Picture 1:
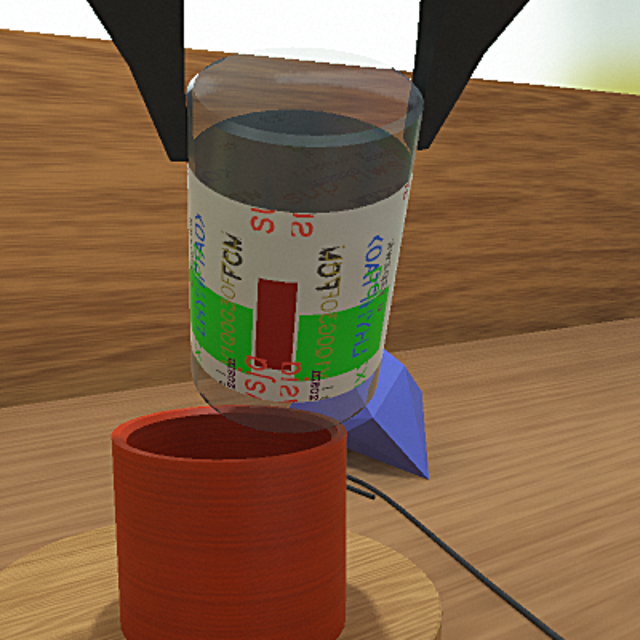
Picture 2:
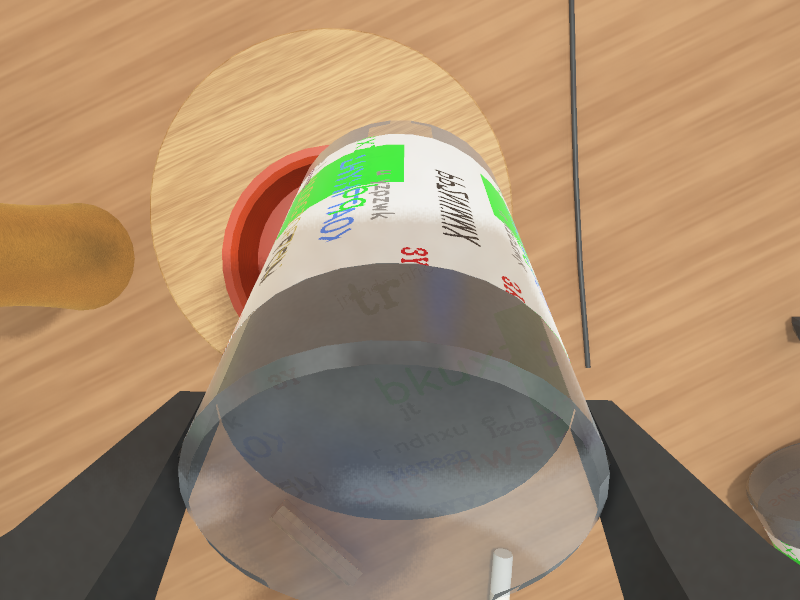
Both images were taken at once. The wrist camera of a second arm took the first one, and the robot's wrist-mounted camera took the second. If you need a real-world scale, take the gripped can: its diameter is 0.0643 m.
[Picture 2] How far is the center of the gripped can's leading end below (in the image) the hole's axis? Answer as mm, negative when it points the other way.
-11
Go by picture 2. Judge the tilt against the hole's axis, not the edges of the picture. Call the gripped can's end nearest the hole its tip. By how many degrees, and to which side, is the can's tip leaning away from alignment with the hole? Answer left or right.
2 degrees, right
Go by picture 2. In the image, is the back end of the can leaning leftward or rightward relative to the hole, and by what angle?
Leftward, 2°
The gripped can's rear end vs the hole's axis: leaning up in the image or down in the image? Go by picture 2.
Down
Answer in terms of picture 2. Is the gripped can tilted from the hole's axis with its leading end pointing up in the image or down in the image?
Up
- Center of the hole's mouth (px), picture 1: (228, 429)
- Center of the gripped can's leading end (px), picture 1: (284, 372)
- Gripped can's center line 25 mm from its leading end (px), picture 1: (288, 314)
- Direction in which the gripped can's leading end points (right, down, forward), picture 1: [-0.01, 0.76, 0.65]
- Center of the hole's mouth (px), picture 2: (336, 260)
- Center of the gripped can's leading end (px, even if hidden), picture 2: (399, 223)
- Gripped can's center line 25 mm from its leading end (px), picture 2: (398, 263)
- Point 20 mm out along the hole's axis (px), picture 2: (330, 259)
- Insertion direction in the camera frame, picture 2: [-0.03, -0.07, 1.00]
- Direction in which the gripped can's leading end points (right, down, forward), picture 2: [0.01, -0.56, 0.83]
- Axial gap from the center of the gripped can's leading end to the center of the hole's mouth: 16 mm
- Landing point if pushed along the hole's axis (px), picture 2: (398, 227)
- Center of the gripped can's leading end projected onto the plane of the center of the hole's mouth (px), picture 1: (284, 418)
